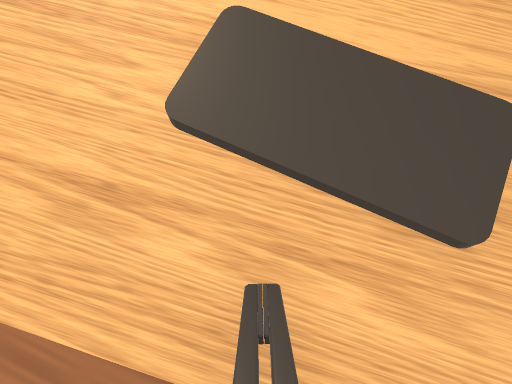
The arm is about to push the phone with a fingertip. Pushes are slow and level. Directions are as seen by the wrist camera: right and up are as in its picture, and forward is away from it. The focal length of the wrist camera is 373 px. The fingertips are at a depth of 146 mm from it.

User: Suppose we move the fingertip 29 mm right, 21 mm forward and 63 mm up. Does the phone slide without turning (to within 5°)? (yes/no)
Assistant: yes

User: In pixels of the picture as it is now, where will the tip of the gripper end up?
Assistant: (327, 135)

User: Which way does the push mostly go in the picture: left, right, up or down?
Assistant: up

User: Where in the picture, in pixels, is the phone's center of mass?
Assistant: (338, 115)

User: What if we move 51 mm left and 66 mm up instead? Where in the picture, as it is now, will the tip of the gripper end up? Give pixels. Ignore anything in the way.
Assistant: (132, 119)

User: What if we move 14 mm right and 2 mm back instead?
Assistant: (297, 288)
